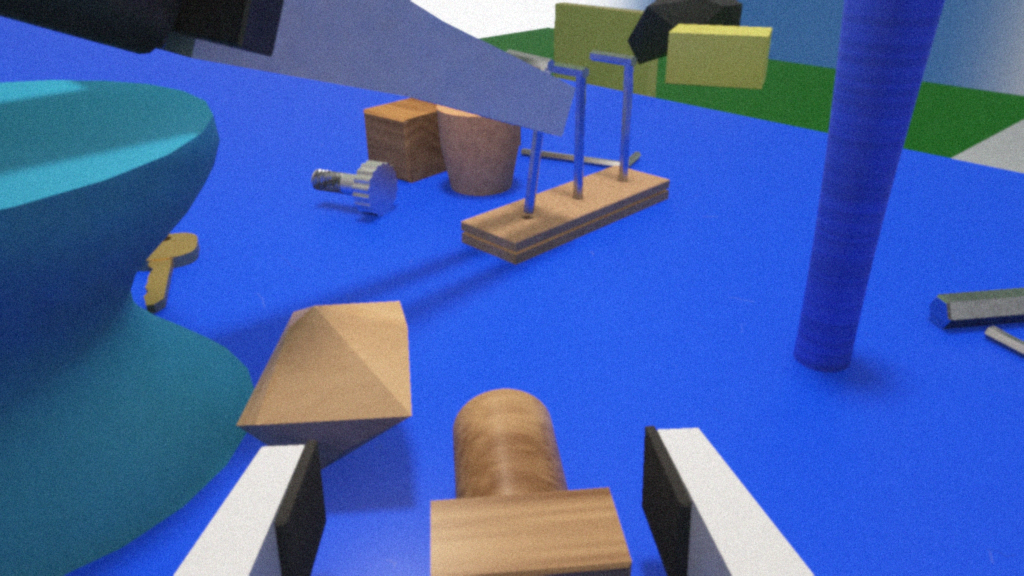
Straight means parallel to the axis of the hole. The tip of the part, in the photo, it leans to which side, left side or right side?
left

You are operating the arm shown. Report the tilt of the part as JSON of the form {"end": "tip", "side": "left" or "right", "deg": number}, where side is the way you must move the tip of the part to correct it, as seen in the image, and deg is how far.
{"end": "tip", "side": "right", "deg": 7}

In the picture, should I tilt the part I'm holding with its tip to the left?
No

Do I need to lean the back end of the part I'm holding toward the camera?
Yes.

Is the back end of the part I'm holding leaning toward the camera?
No.

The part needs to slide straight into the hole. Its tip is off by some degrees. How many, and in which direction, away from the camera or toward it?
3 degrees, toward the camera.
